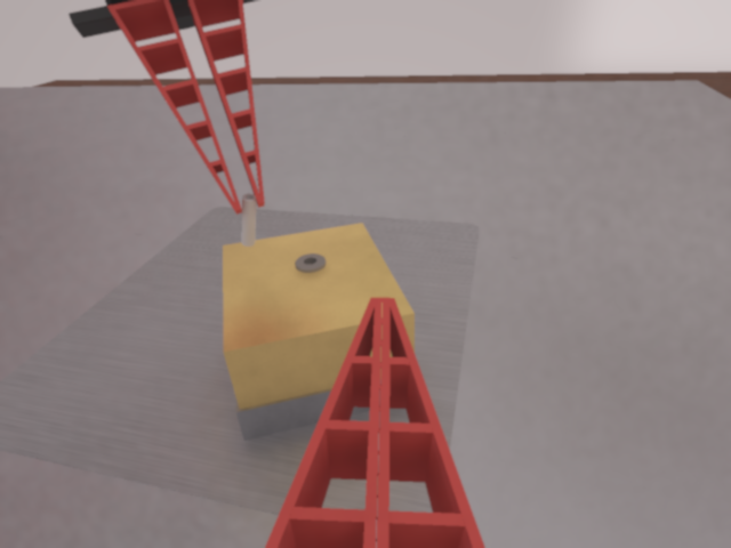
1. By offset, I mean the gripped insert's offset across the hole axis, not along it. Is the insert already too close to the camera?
No
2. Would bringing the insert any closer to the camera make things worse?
No
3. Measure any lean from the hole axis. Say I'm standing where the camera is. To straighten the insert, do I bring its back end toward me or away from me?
Away
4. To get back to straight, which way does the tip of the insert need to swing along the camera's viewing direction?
Toward the camera
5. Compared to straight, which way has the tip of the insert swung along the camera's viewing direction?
Away from the camera
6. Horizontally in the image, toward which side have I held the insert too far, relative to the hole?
The left.
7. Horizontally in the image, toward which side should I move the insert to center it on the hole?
The right.
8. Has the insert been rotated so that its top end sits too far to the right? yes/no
yes
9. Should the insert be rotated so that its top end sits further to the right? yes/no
no
